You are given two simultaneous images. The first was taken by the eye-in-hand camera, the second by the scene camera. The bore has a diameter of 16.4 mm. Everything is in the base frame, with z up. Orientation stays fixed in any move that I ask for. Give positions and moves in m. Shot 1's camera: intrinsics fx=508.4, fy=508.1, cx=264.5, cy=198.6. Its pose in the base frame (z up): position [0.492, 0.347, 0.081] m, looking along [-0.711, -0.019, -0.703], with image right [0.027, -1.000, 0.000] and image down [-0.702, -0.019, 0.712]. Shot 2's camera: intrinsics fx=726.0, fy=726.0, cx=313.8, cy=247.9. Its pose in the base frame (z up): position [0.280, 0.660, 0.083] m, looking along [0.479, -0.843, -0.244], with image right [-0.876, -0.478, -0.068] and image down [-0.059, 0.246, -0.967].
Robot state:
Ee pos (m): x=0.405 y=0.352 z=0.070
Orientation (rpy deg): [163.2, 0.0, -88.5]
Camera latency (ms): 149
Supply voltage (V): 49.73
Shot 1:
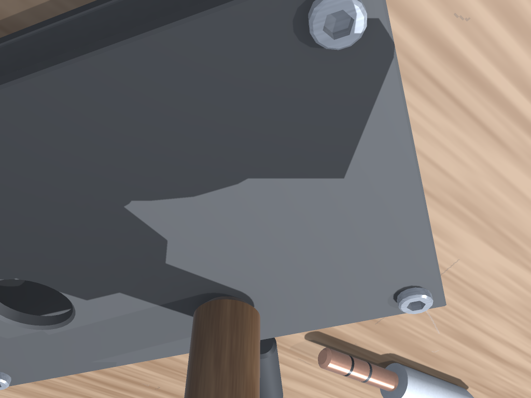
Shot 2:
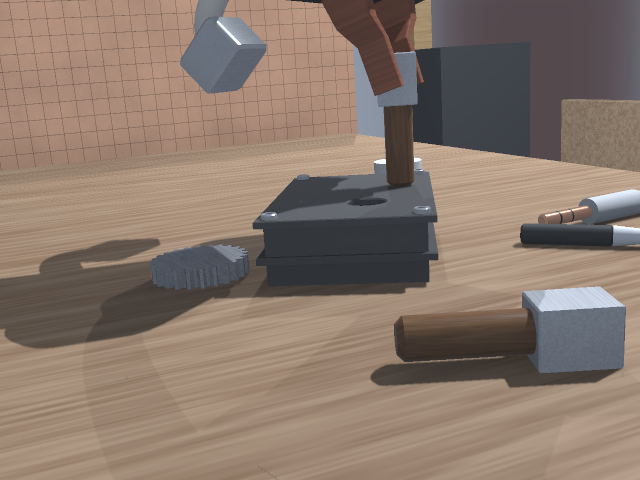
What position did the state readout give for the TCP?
x=0.405 y=0.352 z=0.070

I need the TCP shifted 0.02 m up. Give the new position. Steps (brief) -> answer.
Now at x=0.405 y=0.352 z=0.070
Move by x=0.000 y=0.000 z=0.020
x: 0.405 + 0.000 = 0.405
y: 0.352 + 0.000 = 0.352
z: 0.070 + 0.020 = 0.090
Final answer: x=0.405 y=0.352 z=0.090

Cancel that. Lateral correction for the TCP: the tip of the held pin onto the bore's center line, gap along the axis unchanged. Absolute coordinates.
x=0.405 y=0.390 z=0.070
